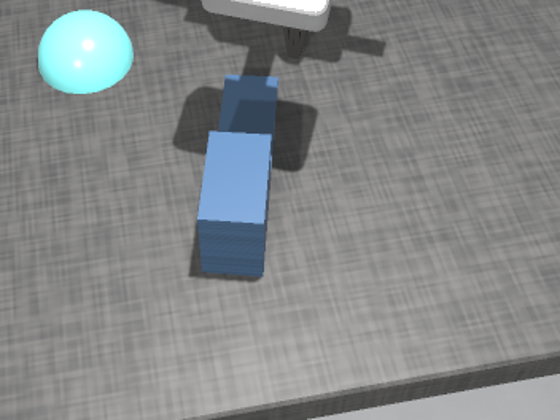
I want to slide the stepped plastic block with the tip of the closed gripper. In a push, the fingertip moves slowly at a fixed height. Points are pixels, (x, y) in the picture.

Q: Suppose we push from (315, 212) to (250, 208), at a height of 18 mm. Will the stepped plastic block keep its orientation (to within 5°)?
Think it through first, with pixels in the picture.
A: In the picture, it goes mostly left.
The center of mass is at (239, 183).
The push's line passes below the center of mass.
Pushing left, below the center of mass, turns it clockwise.
Answer: No
